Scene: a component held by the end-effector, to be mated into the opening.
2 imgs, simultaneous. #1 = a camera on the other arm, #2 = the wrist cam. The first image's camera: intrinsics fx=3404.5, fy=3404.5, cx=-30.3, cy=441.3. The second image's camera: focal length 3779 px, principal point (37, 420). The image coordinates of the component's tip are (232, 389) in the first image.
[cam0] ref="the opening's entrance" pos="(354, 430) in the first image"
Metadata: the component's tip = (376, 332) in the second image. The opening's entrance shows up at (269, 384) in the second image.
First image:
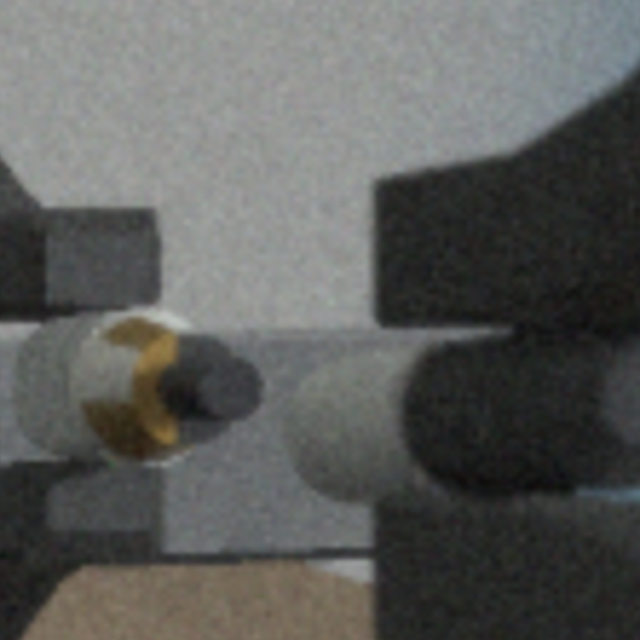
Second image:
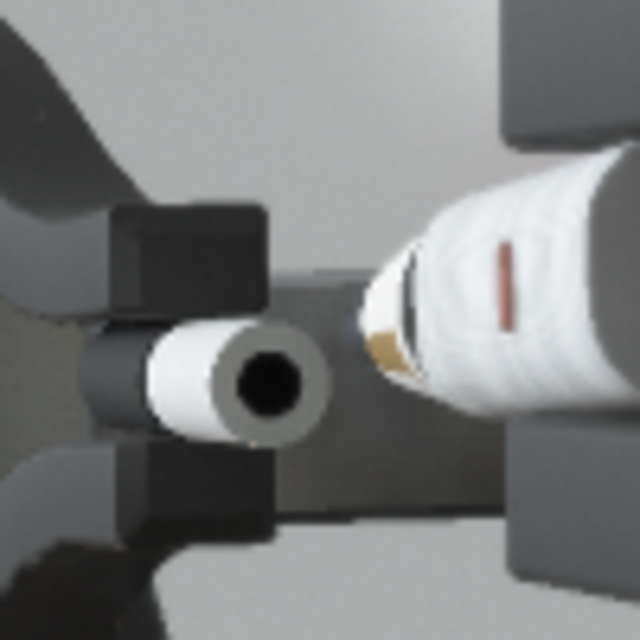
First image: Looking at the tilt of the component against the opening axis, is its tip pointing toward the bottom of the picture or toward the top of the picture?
down
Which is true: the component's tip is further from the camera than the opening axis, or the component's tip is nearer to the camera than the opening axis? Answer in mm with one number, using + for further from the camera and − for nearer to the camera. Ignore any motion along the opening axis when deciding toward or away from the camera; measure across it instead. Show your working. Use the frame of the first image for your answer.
Tip at (232, 389), opening at (354, 430)
Gap along the axis ≈ 23.7 mm
Pushed straight in, it lands at (374, 367)
Its miss has a component of 28.2 px further from the camera
Scale that way ≈ 18.46 px/mm
Offset = 28.2 / 18.46 = 1.5 mm
=> 1.5
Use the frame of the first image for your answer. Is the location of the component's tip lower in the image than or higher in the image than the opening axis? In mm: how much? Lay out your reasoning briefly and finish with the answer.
Tip at (232, 389), opening at (354, 430)
Gap along the axis ≈ 23.7 mm
Pushed straight in, it lands at (374, 367)
Its miss has a component of 60.7 px toward the top of the picture
Scale that way ≈ 19.55 px/mm
Offset = 60.7 / 19.55 = 3.1 mm
=> 3.1 mm higher
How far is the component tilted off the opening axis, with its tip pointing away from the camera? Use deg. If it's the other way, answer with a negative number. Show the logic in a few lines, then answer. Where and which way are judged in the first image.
Tip at (232, 389)
50 mm back along its center line: (90, 387)
If it were straight, that would be at (19, 422)
The difference has a component of 74.5 px further from the camera
At about 13.34 px/mm, that's 74.5 / 13.34 = 5.6 mm
Its tail end leans asin(5.6 / 50) = 6° that way, so its tip points nearer to the camera
=> -6
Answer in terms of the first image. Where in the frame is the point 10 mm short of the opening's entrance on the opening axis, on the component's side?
(291, 437)
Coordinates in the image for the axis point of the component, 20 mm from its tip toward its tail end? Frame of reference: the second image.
(464, 314)
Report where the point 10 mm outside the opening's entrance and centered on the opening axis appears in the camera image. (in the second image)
(320, 388)
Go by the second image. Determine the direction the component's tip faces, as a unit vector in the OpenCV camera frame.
[-0.12, 0.02, 0.99]
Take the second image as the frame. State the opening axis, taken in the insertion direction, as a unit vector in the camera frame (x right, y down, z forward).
[-0.23, -0.03, 0.97]
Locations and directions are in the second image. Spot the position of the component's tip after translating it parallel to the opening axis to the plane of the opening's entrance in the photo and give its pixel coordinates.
(250, 330)
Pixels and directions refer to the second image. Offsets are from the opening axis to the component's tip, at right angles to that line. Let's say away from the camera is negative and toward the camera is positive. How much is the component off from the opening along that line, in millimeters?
+1.3 mm
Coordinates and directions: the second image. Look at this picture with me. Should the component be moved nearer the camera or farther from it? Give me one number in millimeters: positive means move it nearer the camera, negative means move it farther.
-1.3 mm
